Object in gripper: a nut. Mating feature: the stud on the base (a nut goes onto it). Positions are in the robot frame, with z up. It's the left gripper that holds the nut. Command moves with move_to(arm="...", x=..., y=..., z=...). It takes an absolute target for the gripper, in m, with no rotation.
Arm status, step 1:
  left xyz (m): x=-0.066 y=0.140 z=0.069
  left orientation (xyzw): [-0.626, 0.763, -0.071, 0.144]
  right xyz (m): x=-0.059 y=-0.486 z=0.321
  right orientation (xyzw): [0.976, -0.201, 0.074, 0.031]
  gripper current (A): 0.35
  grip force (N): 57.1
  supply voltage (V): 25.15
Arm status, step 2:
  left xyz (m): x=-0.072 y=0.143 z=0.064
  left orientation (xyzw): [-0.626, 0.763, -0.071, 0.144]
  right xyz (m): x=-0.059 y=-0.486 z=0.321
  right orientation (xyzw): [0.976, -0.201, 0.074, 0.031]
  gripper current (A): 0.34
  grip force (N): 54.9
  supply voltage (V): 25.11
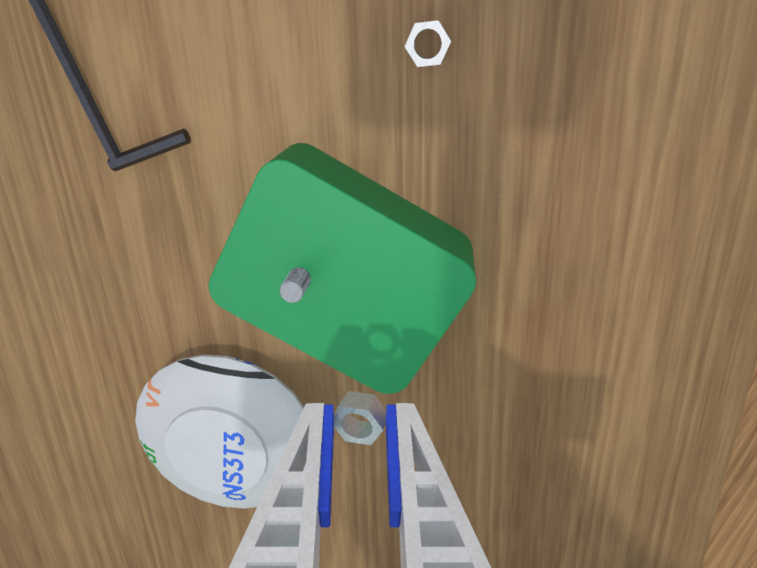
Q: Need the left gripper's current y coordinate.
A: 0.143
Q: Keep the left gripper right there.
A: move_to(arm="left", x=-0.072, y=0.143, z=0.064)
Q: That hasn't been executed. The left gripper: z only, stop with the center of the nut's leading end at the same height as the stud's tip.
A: move_to(arm="left", x=-0.072, y=0.143, z=0.036)
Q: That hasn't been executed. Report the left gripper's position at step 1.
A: x=-0.066 y=0.140 z=0.069
